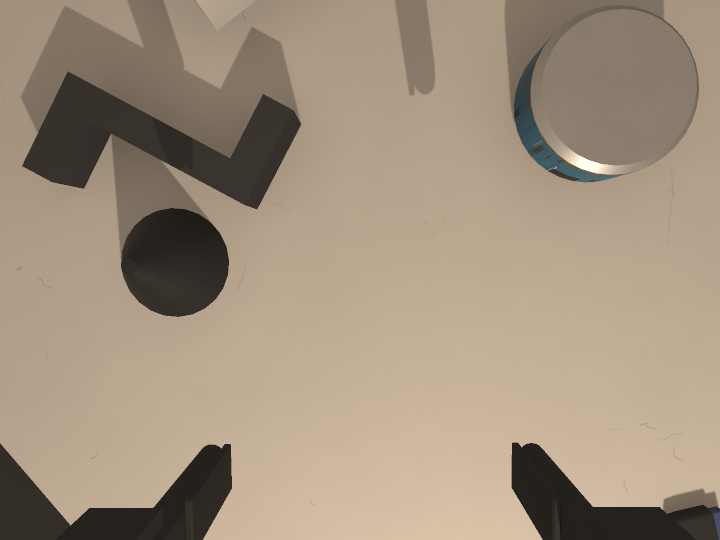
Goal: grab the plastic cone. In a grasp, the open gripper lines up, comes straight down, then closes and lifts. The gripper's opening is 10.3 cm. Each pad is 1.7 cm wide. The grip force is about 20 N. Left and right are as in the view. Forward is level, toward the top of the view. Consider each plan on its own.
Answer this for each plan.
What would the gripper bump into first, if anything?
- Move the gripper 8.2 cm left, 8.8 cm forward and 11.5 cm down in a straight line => The plastic cone
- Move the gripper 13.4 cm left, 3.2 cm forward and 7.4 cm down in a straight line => Nothing
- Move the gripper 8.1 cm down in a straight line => Nothing
